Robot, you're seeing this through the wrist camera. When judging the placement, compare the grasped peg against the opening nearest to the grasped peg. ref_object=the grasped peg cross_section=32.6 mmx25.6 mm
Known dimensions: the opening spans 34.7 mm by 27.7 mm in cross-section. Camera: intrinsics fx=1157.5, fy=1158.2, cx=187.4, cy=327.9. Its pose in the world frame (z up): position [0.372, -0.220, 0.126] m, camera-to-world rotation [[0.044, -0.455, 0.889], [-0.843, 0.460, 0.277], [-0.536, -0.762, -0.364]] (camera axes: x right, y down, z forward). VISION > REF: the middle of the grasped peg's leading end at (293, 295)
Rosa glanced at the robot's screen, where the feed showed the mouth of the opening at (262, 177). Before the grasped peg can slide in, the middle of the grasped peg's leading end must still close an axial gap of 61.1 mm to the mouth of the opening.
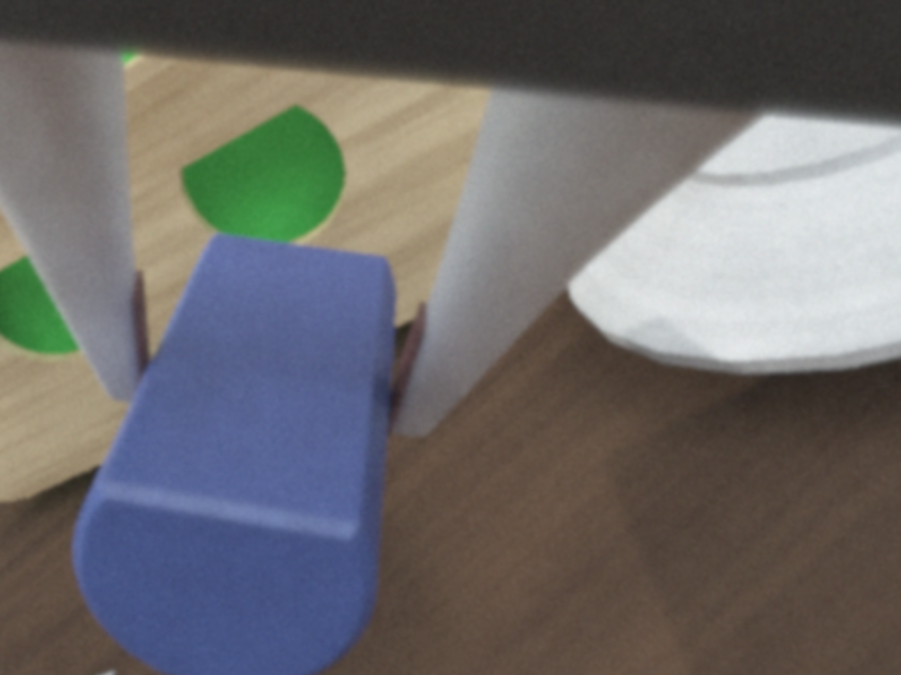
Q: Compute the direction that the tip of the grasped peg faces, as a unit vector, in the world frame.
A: [0.99, -0.12, -0.09]

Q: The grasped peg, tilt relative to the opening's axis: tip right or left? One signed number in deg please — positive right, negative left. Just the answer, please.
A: 4

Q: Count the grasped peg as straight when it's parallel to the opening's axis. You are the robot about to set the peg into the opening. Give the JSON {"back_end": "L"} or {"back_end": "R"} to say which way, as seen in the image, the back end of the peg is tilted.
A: {"back_end": "L"}

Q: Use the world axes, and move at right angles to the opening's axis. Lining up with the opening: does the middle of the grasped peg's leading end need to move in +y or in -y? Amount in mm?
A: 10 mm +y

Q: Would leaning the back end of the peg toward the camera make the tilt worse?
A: Yes

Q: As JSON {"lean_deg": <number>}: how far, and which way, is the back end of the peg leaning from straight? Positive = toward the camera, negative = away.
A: {"lean_deg": 3}

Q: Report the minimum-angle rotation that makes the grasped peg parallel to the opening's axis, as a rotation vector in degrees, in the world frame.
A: [0, -5, 1]

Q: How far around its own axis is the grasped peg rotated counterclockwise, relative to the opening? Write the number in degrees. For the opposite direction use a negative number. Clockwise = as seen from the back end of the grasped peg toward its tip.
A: -36

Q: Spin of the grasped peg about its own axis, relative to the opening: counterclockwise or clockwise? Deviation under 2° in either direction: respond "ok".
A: Clockwise

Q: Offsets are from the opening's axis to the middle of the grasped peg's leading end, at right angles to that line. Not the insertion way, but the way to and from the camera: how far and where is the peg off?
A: 6 mm too close to the camera

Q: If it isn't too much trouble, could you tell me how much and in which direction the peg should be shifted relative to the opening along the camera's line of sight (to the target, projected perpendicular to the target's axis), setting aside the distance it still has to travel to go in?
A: 6 mm away from the camera

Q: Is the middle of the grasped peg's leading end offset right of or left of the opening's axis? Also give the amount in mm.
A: 8 mm right

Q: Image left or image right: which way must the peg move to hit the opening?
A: Image left

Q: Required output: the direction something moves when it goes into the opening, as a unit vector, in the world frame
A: [1.00, -0.09, 0.00]

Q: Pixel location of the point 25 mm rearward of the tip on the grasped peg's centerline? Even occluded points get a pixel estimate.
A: (274, 368)

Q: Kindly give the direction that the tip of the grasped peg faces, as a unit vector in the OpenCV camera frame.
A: [0.19, -0.44, 0.88]

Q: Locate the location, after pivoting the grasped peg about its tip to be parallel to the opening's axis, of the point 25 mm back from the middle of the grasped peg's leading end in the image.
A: (286, 378)

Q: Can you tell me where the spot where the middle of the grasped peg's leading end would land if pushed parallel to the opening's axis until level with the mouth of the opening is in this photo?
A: (306, 155)

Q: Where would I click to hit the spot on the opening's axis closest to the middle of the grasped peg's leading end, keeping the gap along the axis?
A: (237, 321)
